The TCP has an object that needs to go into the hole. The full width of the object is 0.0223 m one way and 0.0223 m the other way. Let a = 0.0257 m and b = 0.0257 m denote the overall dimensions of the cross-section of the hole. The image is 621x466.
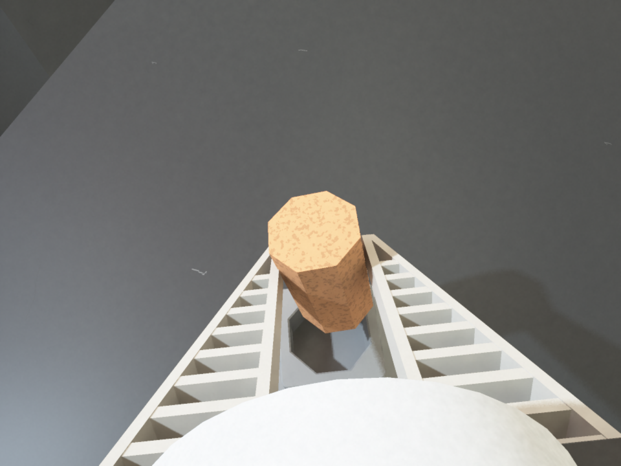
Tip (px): (336, 297)
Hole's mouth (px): (328, 331)
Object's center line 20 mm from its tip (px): (325, 267)
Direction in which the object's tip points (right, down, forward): [0.20, 0.55, 0.81]
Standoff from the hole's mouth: 9.4 mm
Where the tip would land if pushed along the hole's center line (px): (335, 307)

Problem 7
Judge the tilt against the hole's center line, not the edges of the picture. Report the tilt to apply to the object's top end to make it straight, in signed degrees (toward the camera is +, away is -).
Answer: +4°

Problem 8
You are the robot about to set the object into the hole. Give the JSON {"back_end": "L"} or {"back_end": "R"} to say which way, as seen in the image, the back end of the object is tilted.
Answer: {"back_end": "L"}

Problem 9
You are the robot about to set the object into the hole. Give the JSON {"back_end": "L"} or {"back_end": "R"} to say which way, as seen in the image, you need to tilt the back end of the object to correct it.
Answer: {"back_end": "R"}

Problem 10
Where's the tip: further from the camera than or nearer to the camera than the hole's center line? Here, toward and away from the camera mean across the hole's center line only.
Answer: Further
